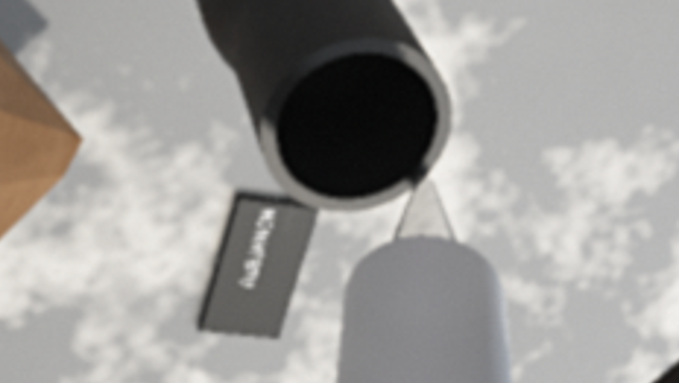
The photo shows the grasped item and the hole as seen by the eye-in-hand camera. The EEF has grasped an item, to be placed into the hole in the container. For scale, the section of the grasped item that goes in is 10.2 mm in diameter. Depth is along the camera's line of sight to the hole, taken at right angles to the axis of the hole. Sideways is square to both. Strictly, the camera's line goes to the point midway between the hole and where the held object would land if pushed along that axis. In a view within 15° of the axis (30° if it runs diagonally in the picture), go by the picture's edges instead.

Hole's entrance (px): [358, 127]
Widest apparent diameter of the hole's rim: 168 px
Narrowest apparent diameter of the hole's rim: 142 px
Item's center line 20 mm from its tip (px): [424, 295]
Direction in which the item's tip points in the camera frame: [0.06, -0.41, 0.91]
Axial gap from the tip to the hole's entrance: 0.4 mm
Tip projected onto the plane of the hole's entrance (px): [423, 181]
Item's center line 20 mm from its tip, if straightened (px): [482, 291]
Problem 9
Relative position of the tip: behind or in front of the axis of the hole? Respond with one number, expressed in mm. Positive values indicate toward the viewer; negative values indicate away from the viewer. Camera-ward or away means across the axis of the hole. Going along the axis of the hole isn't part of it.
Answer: -10.0
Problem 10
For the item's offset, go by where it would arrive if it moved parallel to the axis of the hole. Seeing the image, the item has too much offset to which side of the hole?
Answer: The right
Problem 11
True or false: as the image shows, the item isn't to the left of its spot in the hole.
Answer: True
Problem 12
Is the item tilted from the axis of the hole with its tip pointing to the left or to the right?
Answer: Right
